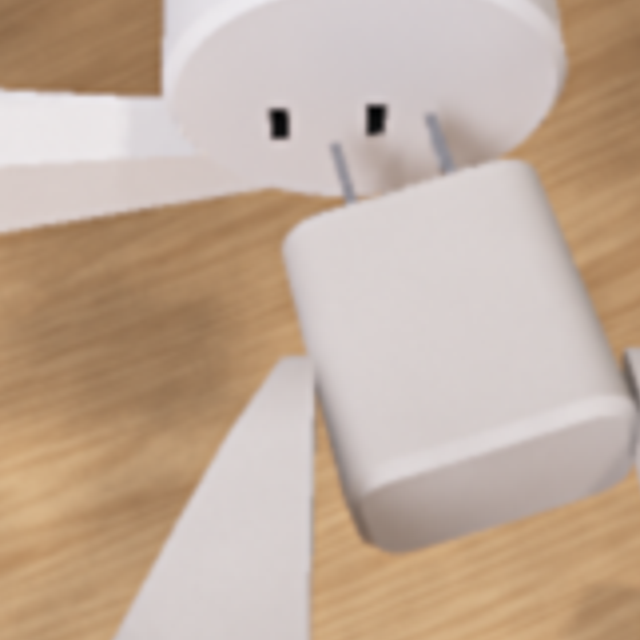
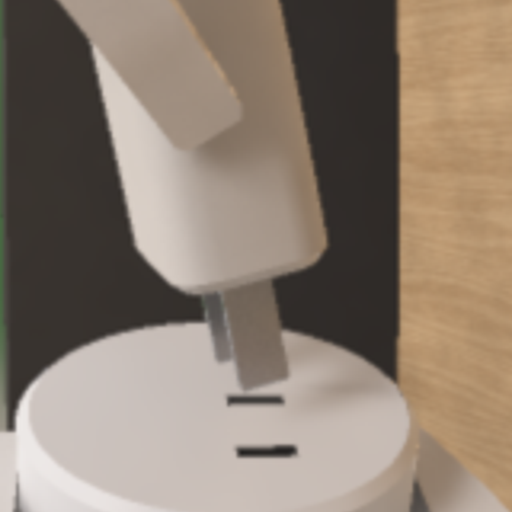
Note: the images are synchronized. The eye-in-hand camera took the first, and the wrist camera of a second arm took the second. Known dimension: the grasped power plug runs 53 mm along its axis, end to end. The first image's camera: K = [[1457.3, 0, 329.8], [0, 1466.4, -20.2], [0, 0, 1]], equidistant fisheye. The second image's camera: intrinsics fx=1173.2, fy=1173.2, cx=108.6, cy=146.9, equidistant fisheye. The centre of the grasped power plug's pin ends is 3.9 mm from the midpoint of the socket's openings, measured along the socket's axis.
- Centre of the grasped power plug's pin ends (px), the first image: (385, 142)
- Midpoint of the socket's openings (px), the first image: (328, 122)
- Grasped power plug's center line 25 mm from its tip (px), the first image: (434, 289)
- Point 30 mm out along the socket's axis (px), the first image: (339, 331)
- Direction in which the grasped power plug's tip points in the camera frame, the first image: [-0.20, -0.61, 0.76]
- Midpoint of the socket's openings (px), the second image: (260, 424)
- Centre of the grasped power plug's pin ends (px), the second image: (251, 370)
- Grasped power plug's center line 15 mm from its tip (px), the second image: (229, 261)
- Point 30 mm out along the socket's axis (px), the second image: (273, 200)
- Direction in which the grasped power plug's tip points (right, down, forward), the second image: [0.22, 0.97, 0.13]
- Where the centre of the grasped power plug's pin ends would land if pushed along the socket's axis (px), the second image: (250, 396)
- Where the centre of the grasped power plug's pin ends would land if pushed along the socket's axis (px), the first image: (383, 117)
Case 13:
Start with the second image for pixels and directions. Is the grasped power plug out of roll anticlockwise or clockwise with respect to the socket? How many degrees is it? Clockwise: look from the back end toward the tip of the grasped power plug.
9.8° anticlockwise
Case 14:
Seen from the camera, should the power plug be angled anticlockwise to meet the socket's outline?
No
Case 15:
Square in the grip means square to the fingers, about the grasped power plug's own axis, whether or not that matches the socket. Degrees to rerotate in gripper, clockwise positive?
+11.3°
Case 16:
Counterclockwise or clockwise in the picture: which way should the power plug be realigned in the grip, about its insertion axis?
clockwise
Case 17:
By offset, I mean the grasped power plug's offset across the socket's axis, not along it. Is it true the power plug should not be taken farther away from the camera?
Yes
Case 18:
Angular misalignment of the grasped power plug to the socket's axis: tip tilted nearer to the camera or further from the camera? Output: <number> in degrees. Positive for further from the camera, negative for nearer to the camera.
-7.6
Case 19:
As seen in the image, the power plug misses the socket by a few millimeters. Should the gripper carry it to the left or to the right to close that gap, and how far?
To the right, 1.6 mm
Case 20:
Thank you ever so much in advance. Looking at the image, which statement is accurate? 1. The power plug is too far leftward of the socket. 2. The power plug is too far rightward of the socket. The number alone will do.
1
